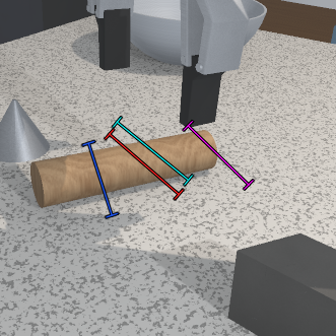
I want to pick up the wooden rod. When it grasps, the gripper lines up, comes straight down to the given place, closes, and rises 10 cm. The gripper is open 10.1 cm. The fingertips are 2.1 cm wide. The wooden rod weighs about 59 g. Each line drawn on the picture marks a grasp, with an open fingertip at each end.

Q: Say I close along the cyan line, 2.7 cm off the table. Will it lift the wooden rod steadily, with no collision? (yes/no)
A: no
